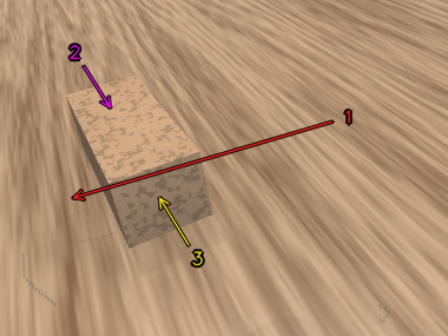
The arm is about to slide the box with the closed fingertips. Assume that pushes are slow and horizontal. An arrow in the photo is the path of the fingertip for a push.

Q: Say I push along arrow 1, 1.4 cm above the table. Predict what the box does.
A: It slides, and turns clockwise by about 55° (seen from above).
